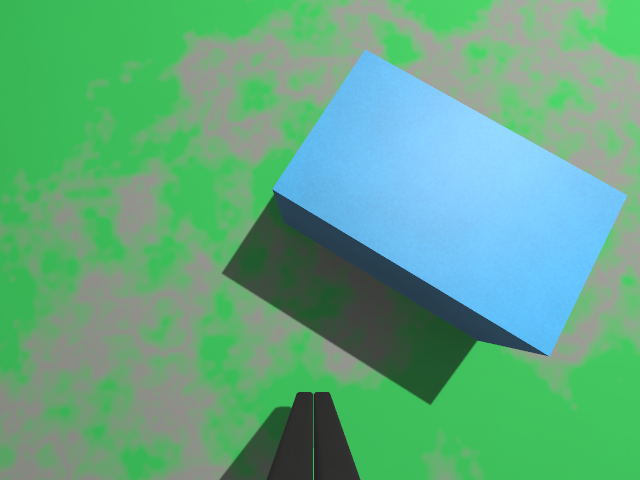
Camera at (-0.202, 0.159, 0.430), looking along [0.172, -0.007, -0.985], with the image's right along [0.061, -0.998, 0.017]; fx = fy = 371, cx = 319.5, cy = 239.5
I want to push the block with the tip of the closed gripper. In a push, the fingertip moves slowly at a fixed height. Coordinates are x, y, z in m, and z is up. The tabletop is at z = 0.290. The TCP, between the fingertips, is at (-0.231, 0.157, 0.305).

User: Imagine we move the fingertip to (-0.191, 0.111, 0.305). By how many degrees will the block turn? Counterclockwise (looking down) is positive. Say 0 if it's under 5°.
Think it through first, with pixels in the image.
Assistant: The push goes from (313, 398) to (455, 280).
In the image, it goes mostly right.
The center of mass is at (427, 211). Projected to the push's height, it's at (422, 215).
The push's line passes below the center of mass.
Pushing right, below the center of mass, turns it counterclockwise.
Answer: 17
